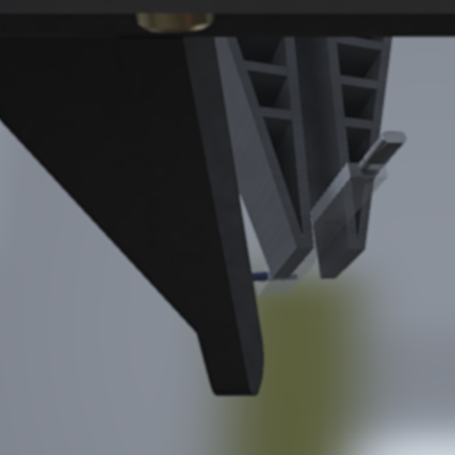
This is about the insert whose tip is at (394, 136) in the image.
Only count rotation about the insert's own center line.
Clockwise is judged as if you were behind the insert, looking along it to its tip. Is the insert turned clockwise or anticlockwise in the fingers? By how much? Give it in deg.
Clockwise, 6 degrees
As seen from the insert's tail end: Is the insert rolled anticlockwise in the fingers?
No
